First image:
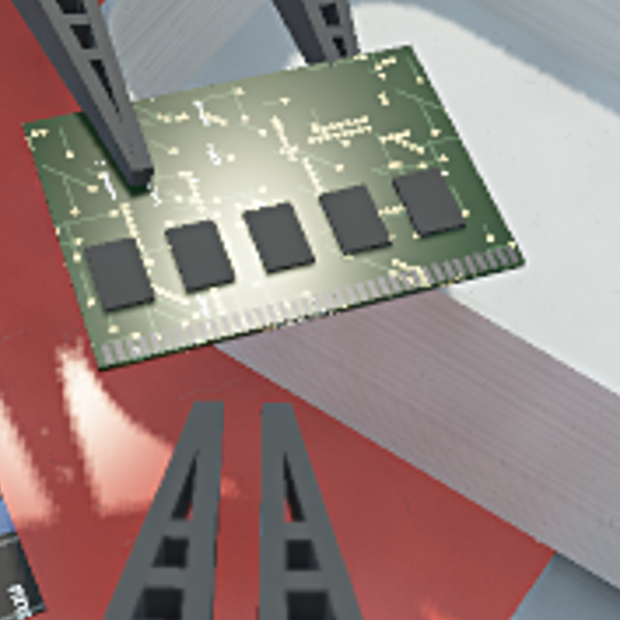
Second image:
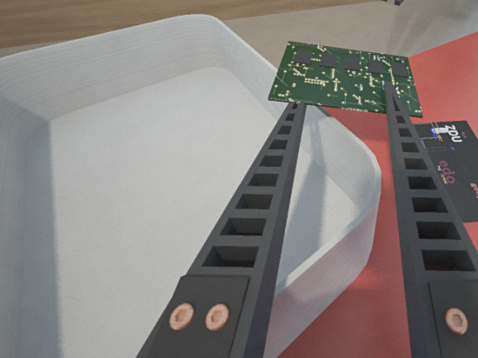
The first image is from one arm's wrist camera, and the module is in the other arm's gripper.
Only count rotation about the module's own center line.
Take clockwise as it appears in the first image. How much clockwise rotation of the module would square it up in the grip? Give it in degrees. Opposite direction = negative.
+7
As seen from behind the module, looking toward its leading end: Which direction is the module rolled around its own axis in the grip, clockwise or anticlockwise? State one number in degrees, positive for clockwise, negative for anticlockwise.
+7
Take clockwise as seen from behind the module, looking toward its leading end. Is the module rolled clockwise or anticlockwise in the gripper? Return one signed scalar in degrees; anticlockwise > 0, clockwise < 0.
-7
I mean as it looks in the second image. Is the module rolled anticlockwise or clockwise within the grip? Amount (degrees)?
Clockwise, 7°
